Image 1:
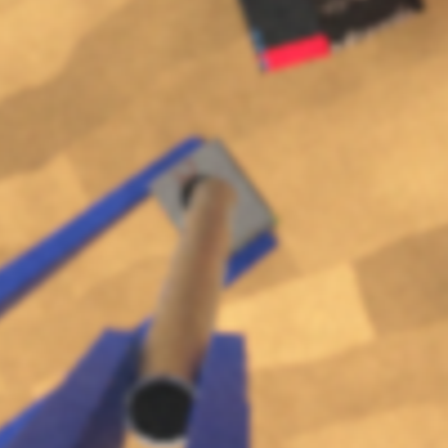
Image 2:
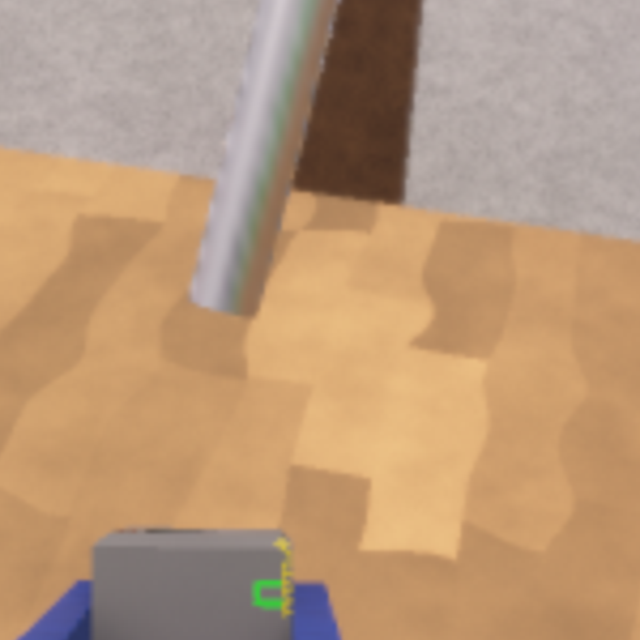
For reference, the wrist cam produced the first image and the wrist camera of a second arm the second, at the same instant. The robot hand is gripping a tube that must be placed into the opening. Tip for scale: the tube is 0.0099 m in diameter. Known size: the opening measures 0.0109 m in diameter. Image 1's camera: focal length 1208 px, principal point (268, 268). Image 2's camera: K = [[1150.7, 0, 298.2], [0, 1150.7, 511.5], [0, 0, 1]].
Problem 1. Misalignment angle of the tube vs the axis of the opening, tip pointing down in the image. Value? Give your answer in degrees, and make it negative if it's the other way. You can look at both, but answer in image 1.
-19.6

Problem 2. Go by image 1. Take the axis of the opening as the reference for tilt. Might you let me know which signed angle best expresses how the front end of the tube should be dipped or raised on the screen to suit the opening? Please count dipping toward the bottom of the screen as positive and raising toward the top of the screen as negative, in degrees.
+19.6°

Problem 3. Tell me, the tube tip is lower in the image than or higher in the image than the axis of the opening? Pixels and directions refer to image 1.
lower

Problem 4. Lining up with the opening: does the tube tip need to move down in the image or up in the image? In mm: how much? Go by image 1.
up, 5 mm

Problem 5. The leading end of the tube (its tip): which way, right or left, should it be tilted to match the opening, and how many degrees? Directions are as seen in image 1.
Left, 2.2°

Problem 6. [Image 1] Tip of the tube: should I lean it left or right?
Left.

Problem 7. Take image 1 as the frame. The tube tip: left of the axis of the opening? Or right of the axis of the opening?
right

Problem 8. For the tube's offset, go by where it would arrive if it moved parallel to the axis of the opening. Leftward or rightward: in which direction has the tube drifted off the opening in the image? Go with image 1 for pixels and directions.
Rightward
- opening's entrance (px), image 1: (202, 196)
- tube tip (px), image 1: (214, 199)
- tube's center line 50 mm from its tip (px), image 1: (199, 260)
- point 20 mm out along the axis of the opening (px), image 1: (200, 185)
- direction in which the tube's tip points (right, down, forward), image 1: [0.01, -0.27, 0.96]
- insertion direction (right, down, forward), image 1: [-0.03, 0.07, 1.00]
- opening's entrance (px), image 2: (179, 531)
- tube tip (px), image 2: (222, 308)
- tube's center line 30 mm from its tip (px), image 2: (279, 81)
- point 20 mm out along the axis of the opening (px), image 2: (180, 384)
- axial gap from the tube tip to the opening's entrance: 30 mm
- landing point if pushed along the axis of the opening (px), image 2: (220, 531)
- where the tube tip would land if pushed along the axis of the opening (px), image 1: (216, 214)

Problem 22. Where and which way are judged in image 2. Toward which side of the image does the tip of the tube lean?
Left

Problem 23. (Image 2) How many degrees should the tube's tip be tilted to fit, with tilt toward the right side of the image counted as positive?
13.2°

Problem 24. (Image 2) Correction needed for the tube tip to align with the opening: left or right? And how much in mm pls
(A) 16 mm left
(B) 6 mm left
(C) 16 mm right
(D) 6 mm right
B

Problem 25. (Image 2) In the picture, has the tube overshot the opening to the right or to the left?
It has overshot to the right.
